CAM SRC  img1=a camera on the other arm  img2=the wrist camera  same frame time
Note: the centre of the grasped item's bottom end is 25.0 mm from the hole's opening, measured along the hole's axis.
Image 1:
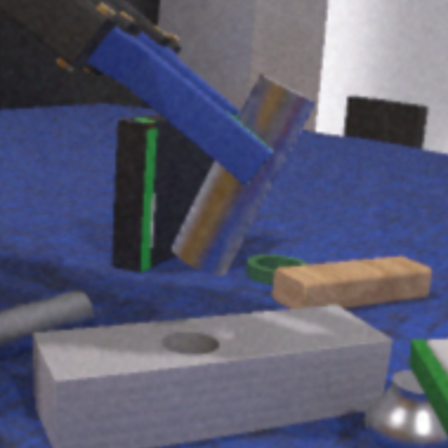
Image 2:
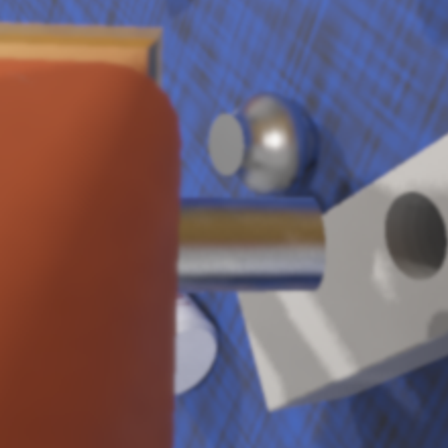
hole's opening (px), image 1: (190, 343)
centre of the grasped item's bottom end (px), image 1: (198, 259)
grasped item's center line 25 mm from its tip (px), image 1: (240, 179)
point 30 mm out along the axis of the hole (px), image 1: (196, 241)
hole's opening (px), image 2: (415, 235)
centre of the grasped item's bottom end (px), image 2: (311, 243)
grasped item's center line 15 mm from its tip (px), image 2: (231, 244)
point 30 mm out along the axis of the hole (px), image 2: (293, 246)
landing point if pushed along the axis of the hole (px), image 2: (411, 234)
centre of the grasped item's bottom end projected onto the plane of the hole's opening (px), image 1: (193, 343)
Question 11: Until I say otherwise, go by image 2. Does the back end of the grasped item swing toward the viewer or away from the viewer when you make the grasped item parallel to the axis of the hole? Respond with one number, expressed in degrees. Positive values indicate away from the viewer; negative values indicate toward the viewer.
-22.0
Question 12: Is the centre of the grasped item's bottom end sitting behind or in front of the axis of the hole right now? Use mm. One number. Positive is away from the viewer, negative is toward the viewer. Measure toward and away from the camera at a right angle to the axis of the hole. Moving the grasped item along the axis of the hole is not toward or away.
1.0
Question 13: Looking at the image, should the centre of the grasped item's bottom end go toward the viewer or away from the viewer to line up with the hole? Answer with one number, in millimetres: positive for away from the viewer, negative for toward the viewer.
-1.0
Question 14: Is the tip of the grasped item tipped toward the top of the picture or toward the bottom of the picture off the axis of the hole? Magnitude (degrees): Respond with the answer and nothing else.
4.3° down
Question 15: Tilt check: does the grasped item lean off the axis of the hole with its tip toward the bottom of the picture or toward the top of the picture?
down
